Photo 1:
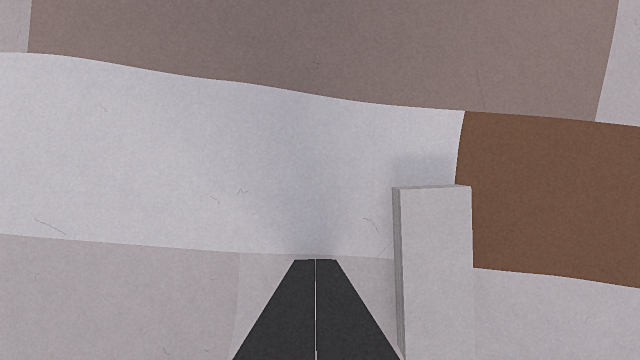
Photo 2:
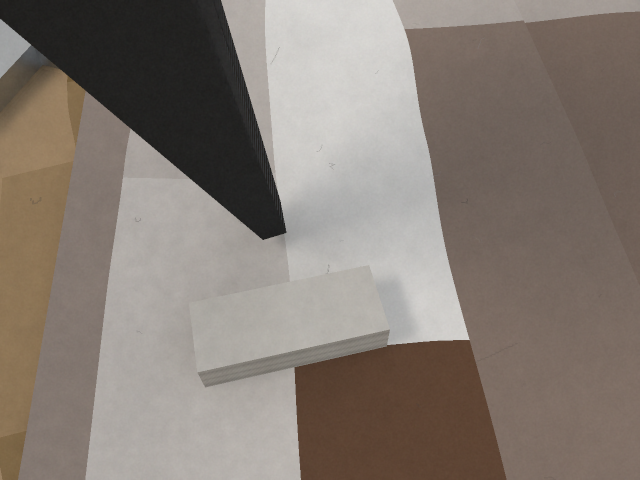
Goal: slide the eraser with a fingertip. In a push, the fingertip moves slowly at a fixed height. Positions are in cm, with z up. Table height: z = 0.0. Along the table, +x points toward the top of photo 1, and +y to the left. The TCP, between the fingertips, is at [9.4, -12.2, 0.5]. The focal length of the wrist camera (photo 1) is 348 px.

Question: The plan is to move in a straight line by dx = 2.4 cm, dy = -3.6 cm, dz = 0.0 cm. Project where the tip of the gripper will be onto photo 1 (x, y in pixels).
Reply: [435, 187]

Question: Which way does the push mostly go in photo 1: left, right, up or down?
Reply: right

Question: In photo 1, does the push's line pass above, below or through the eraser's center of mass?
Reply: Above it

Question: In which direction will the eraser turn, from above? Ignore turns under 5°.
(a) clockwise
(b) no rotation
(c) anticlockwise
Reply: a
